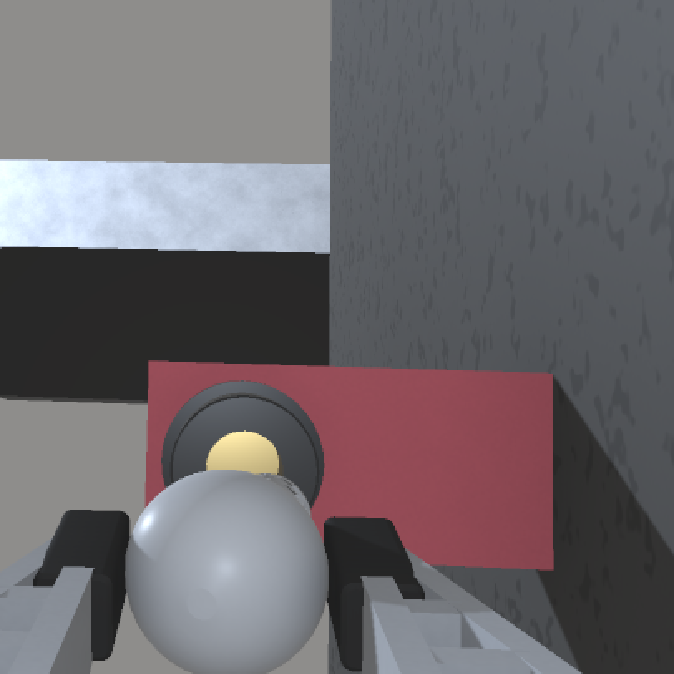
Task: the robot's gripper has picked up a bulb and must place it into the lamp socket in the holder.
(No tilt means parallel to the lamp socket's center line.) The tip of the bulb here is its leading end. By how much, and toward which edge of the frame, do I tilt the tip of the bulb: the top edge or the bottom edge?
6° toward the bottom edge
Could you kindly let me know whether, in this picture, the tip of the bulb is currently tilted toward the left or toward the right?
The tip is tilted toward the right.
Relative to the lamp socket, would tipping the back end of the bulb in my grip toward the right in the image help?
Yes
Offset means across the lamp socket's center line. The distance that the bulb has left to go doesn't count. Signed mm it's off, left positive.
-2 mm
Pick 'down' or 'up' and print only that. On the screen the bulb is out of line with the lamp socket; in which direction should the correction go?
up
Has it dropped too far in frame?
Yes
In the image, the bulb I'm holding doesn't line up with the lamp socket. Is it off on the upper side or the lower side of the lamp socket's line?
lower
